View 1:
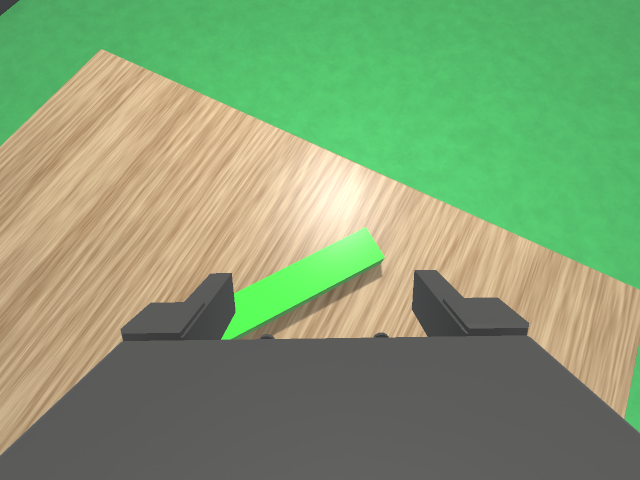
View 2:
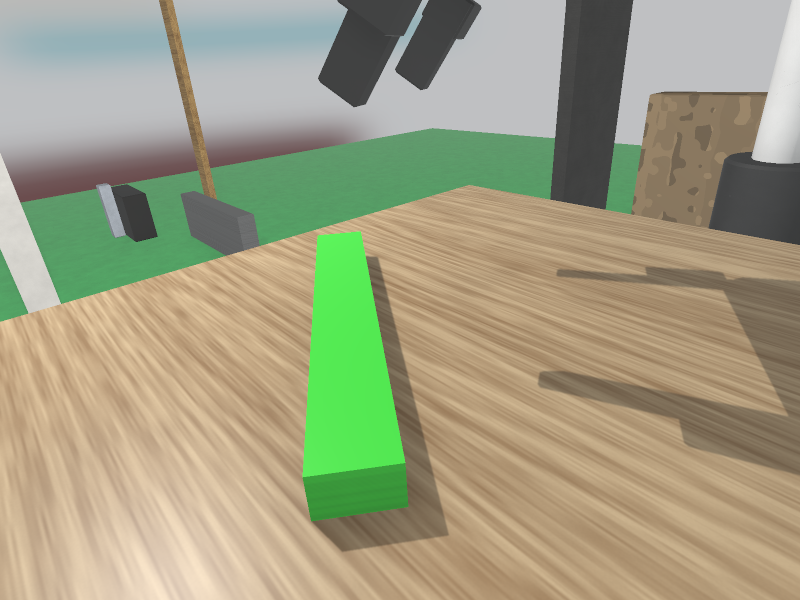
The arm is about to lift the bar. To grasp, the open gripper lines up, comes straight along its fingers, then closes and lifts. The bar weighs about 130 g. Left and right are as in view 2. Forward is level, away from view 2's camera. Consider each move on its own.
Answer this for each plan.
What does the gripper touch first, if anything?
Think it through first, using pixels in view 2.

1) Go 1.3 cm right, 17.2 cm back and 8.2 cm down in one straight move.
Path of the gripper's tip: (381, 86) to (427, 430)
Height above the table: 11.8 cm to 3.6 cm
Nothing is in the way.
Answer: Nothing

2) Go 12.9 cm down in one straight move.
Path of the gripper's tip: (381, 86) to (395, 305)
Height above the table: 11.8 cm to -1.0 cm
After 9.4 cm, a finger hits the bar at (371, 301).
Answer: The bar

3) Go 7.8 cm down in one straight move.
Path of the gripper's tip: (381, 86) to (390, 230)
Height above the table: 11.8 cm to 4.0 cm
Nothing is in the way.
Answer: Nothing
